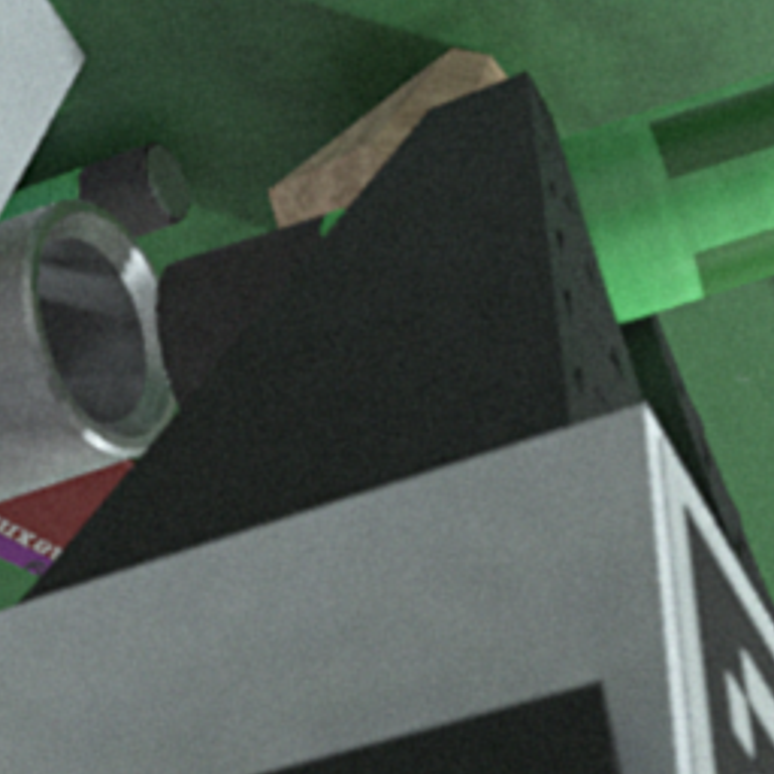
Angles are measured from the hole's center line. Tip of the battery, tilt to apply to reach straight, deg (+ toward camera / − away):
-7°
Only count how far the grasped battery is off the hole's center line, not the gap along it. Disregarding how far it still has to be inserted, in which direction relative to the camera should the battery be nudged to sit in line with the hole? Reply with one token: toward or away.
away
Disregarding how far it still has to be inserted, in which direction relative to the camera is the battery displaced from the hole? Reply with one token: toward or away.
toward
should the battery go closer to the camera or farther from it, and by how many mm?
farther from the camera, 1 mm
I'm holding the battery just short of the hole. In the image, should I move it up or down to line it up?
up
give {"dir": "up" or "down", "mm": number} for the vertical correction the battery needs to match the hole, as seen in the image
{"dir": "up", "mm": 4}
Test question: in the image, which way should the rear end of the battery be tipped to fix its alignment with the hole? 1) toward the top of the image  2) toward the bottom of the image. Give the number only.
1
